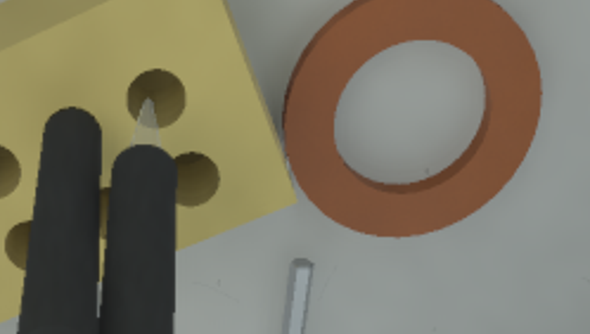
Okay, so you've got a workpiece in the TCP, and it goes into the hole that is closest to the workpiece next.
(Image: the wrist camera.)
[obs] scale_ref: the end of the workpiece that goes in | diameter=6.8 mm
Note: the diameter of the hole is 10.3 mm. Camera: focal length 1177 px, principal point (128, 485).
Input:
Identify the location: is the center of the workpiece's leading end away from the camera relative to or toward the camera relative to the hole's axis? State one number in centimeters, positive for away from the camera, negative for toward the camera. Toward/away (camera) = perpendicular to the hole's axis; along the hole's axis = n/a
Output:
-0.12

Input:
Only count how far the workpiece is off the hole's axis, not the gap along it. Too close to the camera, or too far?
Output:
Too close.

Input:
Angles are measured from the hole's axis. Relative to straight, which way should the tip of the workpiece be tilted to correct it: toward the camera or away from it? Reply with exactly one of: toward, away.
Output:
away

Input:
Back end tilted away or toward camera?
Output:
away

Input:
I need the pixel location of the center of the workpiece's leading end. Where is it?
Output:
(148, 102)

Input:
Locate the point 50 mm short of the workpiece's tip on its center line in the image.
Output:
(138, 291)

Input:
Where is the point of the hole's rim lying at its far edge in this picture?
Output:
(158, 128)

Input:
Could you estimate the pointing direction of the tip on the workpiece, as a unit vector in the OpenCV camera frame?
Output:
[0.04, -0.74, 0.67]

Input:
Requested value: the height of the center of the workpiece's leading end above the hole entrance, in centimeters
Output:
0.44 cm

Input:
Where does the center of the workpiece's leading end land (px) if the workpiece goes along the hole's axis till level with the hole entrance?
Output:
(147, 93)

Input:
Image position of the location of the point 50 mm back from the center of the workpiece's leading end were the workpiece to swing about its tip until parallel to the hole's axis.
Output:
(156, 231)
